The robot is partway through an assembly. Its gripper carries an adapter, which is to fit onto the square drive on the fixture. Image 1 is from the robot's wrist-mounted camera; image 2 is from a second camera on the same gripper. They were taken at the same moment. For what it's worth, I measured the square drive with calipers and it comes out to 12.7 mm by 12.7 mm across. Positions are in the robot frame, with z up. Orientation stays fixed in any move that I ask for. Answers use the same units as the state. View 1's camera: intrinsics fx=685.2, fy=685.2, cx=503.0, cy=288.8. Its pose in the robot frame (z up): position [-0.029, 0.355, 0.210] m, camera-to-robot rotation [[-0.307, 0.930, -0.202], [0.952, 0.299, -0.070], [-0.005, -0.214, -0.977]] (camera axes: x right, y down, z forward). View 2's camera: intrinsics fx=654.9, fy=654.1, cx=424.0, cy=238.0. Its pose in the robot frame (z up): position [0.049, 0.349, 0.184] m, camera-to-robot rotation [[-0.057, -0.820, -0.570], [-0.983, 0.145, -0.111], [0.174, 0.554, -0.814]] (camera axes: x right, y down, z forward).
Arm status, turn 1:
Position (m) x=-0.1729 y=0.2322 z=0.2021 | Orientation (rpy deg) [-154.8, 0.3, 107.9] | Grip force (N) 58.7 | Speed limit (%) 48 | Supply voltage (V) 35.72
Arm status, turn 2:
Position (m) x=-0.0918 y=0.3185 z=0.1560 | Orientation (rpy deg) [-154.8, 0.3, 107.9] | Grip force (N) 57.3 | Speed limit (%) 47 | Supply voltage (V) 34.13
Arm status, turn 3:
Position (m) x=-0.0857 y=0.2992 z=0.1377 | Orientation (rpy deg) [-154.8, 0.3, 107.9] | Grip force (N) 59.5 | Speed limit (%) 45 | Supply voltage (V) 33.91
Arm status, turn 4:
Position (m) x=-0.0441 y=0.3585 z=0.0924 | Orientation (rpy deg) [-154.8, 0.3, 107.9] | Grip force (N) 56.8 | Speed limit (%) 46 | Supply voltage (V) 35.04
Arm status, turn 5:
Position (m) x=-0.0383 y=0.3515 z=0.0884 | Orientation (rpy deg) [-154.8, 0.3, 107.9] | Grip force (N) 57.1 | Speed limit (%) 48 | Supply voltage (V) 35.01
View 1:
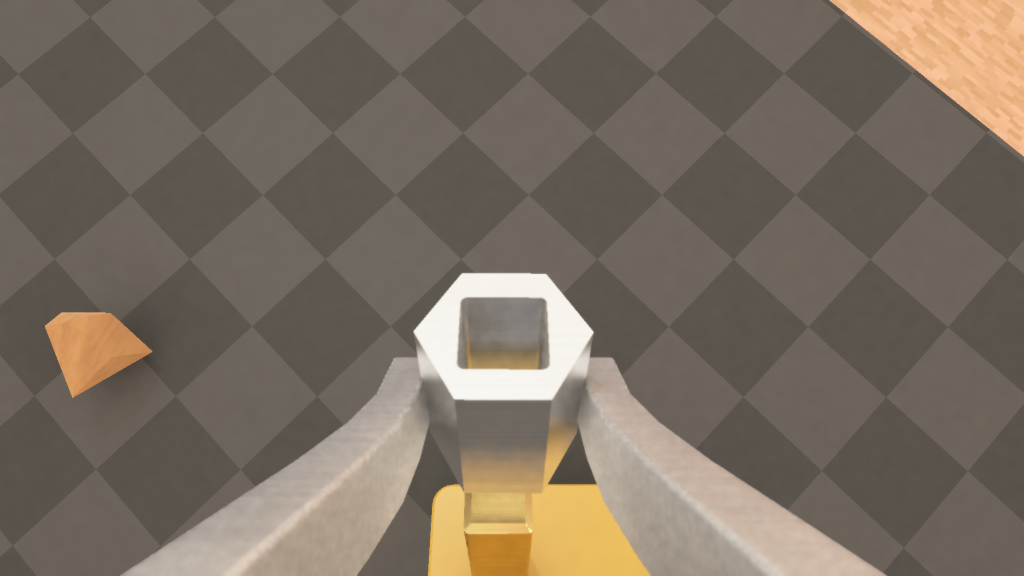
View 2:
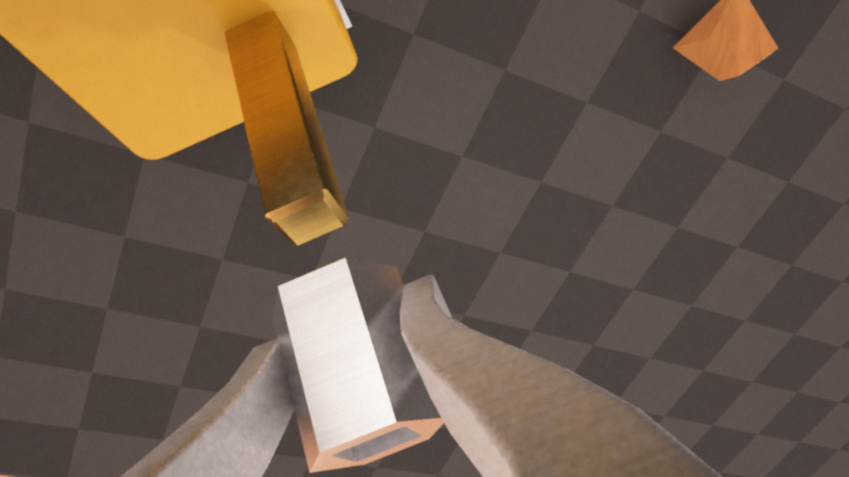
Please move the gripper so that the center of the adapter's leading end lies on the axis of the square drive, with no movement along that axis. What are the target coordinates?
x=-0.0314 y=0.3527 z=0.0914
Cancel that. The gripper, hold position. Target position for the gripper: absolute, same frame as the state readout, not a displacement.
x=-0.0383 y=0.3515 z=0.0884
